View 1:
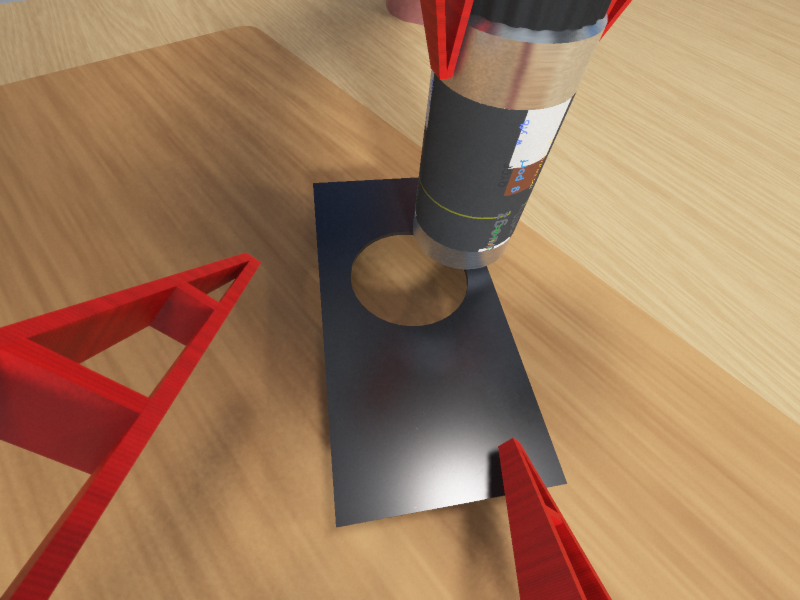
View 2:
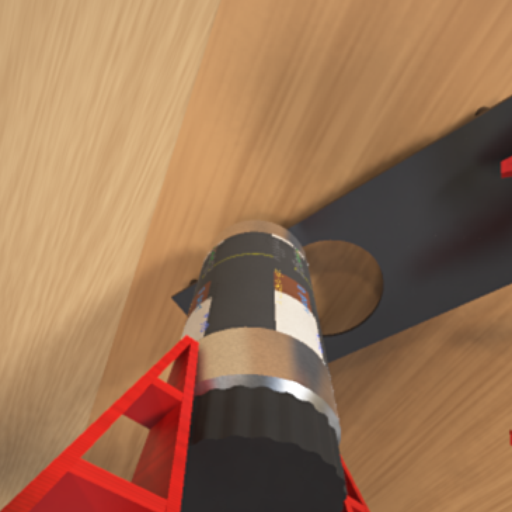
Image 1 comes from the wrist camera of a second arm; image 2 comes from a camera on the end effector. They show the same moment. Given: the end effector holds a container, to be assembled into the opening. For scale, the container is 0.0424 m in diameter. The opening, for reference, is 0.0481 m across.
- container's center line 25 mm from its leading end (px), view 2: [254, 300]
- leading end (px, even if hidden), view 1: [459, 234]
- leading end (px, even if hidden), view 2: [255, 268]
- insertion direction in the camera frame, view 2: [0.04, -0.58, 0.81]
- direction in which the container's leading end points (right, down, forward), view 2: [0.02, -0.58, 0.81]
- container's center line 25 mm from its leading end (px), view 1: [471, 190]
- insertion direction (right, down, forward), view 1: [-0.07, 0.55, 0.83]
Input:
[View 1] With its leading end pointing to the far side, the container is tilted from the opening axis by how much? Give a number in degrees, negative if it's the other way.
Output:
1
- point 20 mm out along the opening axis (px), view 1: [414, 241]
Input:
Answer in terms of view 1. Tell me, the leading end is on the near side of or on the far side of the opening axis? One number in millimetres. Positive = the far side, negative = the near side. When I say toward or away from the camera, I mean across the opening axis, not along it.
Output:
28
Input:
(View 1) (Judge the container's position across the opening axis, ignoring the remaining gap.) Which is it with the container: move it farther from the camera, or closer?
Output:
Move it closer to the camera, 28 mm.
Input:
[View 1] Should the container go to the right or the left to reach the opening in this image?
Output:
The left
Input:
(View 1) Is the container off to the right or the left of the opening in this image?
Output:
The right
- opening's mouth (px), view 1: [409, 274]
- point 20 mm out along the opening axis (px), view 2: [332, 319]
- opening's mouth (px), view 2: [326, 292]
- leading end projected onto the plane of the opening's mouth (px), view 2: [255, 267]
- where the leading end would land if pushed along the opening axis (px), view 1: [459, 234]
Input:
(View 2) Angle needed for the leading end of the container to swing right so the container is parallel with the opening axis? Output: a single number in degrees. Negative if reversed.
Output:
1
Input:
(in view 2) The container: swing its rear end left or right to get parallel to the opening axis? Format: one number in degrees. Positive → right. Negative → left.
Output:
-1
